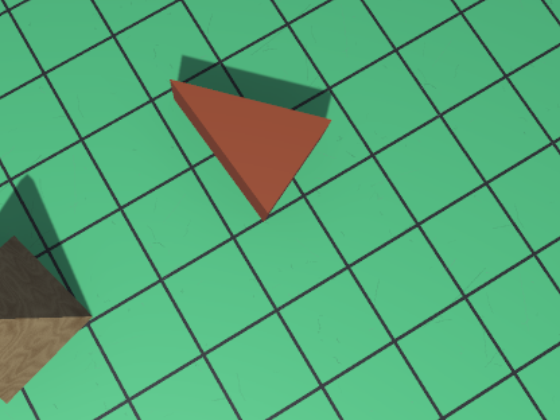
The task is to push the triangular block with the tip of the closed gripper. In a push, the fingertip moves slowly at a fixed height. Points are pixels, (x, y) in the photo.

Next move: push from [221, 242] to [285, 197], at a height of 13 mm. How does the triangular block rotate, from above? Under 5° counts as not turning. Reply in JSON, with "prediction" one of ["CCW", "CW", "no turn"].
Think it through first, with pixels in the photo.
In the photo, it goes mostly right.
The center of mass is at [254, 144].
The push's line passes below the center of mass.
Pushing right, below the center of mass, turns it counterclockwise.
Answer: {"prediction": "CCW"}
